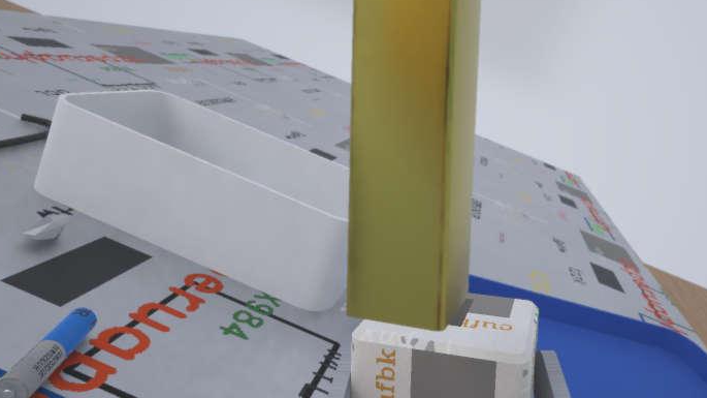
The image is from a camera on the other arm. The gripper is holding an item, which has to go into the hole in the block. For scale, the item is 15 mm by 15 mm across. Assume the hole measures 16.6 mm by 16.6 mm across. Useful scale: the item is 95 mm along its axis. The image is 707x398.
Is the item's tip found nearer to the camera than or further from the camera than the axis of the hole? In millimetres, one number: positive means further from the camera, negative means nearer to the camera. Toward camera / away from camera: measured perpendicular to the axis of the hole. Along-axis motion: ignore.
-48

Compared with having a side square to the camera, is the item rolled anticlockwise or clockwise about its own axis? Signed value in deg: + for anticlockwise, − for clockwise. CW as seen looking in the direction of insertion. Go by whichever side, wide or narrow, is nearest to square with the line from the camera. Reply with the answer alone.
-19

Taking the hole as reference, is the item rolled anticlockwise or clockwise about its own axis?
Clockwise

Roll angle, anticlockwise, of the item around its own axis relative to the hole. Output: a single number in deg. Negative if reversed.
-3

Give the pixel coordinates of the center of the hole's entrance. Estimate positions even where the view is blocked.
[434, 307]

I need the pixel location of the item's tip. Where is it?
[410, 303]

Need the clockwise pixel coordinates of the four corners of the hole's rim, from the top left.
[412, 291], [474, 299], [461, 326], [391, 317]

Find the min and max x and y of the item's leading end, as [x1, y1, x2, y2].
[343, 280, 469, 332]

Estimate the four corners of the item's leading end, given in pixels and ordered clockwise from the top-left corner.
[343, 315], [384, 280], [469, 293], [443, 332]

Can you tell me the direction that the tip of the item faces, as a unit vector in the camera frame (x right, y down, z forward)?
[-0.04, 0.99, 0.10]

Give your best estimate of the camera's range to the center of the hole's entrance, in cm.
14.0 cm

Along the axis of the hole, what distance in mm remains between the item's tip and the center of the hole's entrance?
21 mm
